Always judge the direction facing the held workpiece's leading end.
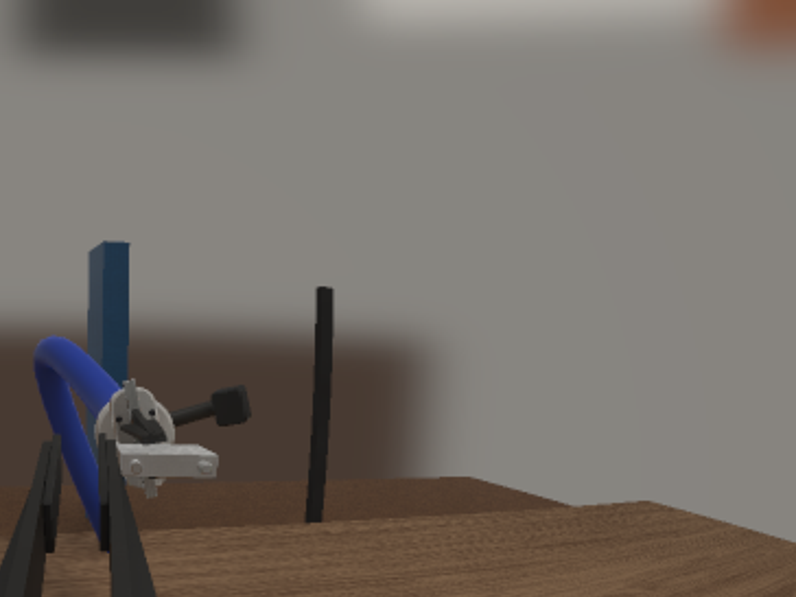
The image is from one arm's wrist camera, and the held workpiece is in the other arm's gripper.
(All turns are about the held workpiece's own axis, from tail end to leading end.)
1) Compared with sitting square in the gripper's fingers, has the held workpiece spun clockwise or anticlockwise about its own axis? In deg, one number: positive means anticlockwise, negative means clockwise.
-12
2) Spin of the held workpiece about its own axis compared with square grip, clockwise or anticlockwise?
Clockwise
